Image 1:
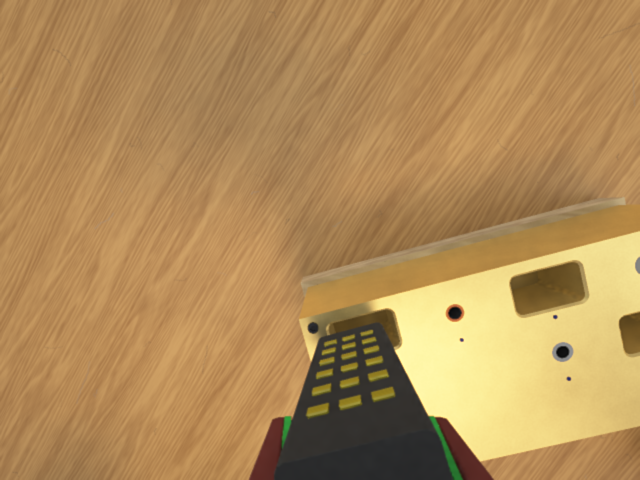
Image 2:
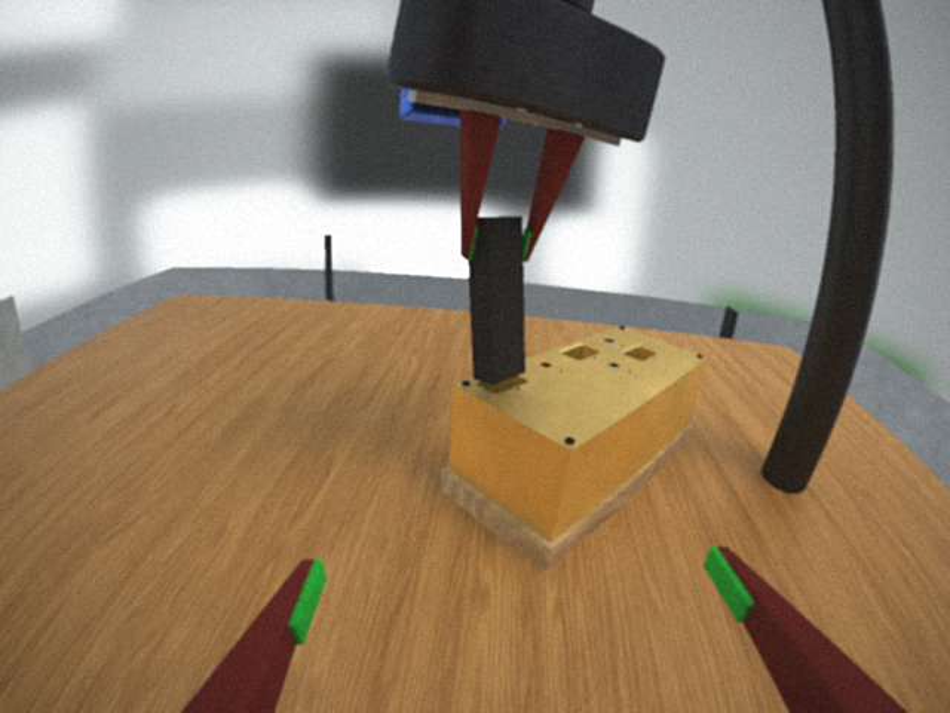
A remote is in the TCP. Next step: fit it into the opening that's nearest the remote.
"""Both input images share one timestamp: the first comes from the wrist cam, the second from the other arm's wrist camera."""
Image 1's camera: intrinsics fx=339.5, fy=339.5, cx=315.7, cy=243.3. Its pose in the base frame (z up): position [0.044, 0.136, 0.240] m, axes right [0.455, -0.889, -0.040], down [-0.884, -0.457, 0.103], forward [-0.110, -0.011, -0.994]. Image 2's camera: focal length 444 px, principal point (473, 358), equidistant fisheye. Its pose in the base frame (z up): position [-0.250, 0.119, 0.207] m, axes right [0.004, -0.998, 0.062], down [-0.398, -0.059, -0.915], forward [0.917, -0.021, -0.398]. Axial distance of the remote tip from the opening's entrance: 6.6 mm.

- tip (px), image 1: (354, 349)
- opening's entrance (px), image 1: (364, 335)
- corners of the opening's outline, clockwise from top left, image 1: (326, 325), (391, 308), (401, 346), (337, 362)
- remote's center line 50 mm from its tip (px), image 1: (357, 394)
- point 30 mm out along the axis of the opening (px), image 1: (372, 365)
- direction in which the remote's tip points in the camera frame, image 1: [0.09, 0.03, 1.00]
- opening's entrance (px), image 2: (502, 381)
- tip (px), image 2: (499, 375)
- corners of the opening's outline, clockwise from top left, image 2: (474, 382), (509, 369), (530, 380), (495, 393)
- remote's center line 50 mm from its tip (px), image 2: (497, 293)
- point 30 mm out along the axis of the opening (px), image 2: (507, 336)
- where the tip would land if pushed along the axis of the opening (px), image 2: (498, 384)
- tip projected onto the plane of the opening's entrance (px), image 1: (353, 343)
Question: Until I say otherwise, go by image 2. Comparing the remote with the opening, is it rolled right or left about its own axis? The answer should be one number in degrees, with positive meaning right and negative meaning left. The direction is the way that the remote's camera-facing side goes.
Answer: 1
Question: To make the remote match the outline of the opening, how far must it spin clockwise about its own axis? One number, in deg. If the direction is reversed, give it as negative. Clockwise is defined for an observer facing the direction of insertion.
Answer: 1
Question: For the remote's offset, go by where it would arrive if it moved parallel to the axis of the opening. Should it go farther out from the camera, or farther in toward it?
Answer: Farther out from the camera, 5.8 mm.
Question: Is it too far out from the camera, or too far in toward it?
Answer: Too far in toward the camera, 5.8 mm.
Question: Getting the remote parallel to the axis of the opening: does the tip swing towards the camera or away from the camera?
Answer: away
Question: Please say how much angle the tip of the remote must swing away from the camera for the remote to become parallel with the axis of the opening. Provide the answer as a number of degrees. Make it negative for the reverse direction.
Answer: 5
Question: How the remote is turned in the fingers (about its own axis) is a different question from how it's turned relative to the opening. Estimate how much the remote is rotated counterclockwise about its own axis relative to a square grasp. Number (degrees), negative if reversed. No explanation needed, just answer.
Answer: 16
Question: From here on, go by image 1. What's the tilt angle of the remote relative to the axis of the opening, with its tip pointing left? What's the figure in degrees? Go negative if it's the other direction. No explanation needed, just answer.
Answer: -1
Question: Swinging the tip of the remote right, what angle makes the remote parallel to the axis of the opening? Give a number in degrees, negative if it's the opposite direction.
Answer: -1
